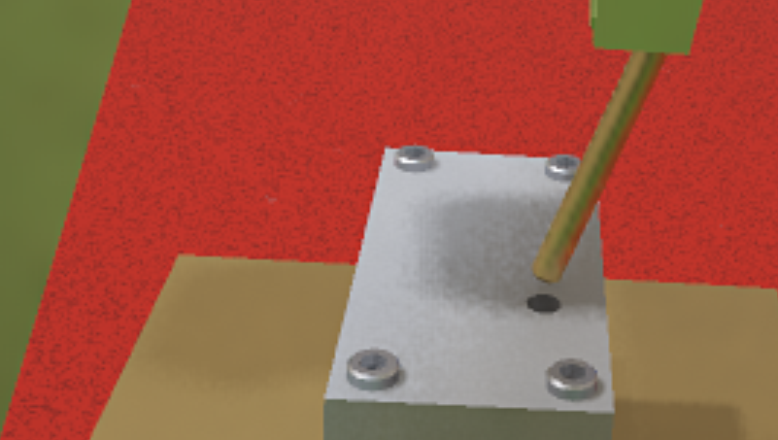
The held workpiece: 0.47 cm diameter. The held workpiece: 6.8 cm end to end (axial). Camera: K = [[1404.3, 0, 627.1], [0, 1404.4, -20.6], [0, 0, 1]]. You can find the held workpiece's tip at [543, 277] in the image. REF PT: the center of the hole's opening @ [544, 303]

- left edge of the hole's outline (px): [526, 302]
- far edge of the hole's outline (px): [544, 294]
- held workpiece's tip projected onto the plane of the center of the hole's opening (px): [542, 296]
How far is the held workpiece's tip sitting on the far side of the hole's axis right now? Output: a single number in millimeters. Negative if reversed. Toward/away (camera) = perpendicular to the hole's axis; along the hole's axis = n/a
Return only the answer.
+2
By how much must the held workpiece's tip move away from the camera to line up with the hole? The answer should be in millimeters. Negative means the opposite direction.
-2
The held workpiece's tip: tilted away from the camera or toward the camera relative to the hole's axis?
toward
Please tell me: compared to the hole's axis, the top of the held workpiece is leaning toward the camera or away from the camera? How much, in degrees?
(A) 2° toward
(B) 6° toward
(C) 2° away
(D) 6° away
D
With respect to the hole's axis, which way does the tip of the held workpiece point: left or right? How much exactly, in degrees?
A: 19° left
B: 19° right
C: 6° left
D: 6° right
A
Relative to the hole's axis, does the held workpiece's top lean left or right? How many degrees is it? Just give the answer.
right, 19°
